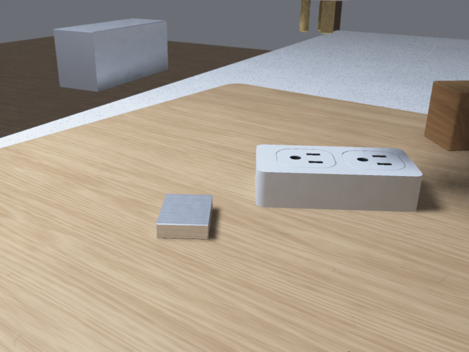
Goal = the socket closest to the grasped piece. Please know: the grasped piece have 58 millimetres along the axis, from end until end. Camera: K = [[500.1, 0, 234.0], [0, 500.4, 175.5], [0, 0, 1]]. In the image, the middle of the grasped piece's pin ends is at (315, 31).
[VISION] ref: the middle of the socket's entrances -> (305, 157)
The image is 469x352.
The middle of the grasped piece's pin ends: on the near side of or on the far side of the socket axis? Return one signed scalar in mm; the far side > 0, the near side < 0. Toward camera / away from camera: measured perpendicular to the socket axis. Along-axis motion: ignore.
0.3

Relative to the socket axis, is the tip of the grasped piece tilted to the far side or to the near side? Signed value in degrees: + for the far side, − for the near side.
0

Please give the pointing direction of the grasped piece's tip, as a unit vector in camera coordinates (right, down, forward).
[-0.02, 0.92, 0.39]

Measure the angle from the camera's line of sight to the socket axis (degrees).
70 degrees

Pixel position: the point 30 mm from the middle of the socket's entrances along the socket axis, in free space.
(309, 107)

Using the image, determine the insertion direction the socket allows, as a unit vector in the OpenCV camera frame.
[-0.02, 0.92, 0.38]

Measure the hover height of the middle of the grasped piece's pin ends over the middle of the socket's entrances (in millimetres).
70.6 mm

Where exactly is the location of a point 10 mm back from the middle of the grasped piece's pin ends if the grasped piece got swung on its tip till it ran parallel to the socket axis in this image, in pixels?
(316, 11)

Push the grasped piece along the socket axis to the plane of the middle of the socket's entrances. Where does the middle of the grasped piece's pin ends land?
(305, 157)
